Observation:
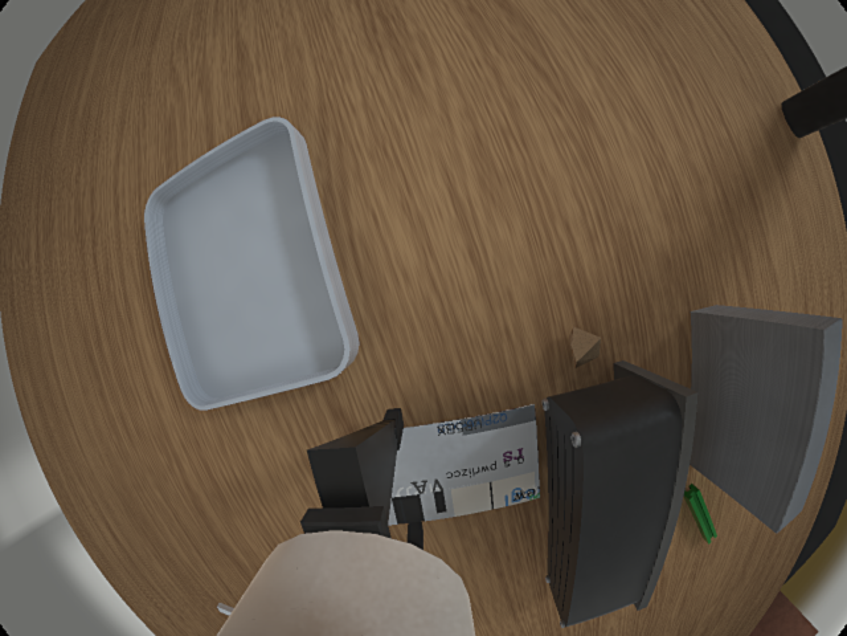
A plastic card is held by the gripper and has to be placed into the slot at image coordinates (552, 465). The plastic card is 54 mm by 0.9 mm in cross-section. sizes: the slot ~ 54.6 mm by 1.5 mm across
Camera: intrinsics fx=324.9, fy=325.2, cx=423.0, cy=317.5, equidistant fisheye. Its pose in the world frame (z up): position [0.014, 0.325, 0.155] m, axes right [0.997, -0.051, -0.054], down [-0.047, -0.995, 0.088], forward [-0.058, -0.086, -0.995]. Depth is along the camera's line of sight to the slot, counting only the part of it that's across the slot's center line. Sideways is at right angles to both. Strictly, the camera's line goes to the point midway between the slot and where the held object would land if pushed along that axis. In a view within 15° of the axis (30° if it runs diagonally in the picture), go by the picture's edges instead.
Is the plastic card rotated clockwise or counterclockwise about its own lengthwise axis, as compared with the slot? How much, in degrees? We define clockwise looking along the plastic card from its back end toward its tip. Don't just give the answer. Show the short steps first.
Across its tip, its midline runs from (534, 407) to (539, 495)
Matched to the slot, that would run from (536, 408) to (538, 493)
So it's rolled about 4° counterclockwise
=> counterclockwise, 4°
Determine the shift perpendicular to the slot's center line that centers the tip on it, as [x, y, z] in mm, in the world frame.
[0.5, -3.9, 8.0]
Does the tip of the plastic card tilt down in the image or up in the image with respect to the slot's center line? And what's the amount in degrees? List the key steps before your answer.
Tip at (537, 454)
50 mm back along its center line: (440, 474)
If it were straight, that would be at (440, 471)
The difference has a component of 2.6 px down in the image
At about 1.95 px/mm, that's 2.6 / 1.95 = 1.3 mm
Its back end leans asin(1.3 / 50) = 1° that way, so its tip points up in the image
=> up, 1°
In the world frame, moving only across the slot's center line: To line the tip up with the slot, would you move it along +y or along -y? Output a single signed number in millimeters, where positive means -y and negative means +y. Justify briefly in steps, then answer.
Move down in the image ≈ 7.6 mm, along [0.11, -0.83, 0.55]
Move farther from the camera ≈ -4.6 mm, along [0.07, -0.54, -0.84]
y: 7.6 × -0.83 + -4.6 × -0.54 = -3.8 mm
=> 3.8
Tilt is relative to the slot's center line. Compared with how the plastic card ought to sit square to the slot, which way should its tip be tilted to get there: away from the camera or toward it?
Toward it
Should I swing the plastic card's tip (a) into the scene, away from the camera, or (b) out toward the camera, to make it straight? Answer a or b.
b
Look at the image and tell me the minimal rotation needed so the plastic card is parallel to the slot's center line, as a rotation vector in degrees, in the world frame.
[1, -6, 2]
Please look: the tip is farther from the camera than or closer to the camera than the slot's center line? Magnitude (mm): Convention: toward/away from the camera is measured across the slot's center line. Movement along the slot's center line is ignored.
Unclear from this view: probably between 2.0 mm farther and 14.0 mm farther. A closer look or another angle would help.
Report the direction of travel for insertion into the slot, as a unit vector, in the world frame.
[0.99, 0.13, 0.00]
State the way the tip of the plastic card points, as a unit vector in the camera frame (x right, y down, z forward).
[0.99, -0.15, 0.03]
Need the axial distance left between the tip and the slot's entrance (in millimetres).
5.0 mm
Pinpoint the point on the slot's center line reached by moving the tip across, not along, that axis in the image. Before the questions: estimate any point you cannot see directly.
(542, 468)
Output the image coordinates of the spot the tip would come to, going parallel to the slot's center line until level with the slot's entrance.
(547, 451)
